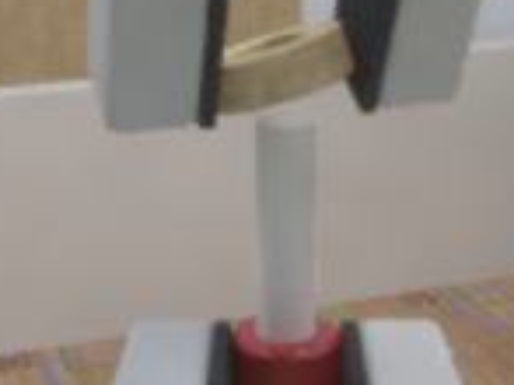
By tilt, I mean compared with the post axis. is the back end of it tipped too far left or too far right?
left
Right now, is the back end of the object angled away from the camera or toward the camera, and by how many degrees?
Away from the camera, 3 degrees
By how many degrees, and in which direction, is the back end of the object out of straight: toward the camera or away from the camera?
3°, away from the camera
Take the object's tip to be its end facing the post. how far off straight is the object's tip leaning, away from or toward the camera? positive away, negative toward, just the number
-3°
